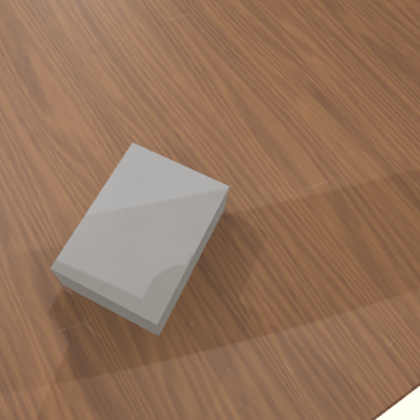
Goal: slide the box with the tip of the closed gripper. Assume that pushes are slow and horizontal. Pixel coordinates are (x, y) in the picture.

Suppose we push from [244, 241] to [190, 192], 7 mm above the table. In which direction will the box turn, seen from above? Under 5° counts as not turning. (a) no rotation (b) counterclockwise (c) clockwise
b
